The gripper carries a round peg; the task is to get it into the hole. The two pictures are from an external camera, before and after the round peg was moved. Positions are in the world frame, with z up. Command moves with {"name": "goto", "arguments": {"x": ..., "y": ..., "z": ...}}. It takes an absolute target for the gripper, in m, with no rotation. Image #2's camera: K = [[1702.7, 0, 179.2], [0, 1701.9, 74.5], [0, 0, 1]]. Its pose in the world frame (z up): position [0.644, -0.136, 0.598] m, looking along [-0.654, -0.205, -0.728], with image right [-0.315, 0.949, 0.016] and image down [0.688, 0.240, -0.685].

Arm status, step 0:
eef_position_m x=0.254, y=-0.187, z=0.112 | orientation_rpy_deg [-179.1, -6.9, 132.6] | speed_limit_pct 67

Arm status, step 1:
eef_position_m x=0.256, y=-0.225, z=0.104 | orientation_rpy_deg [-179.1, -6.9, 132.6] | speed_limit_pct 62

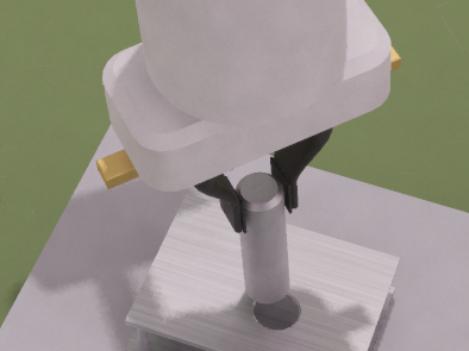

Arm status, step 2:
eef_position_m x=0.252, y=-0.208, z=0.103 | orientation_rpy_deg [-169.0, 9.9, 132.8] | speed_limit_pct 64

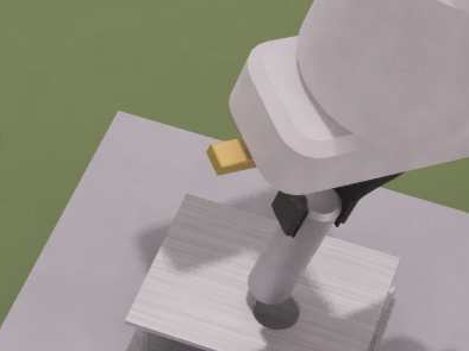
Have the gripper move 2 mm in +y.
{"name": "goto", "arguments": {"x": 0.252, "y": -0.206, "z": 0.103}}
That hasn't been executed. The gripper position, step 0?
x=0.254, y=-0.187, z=0.112
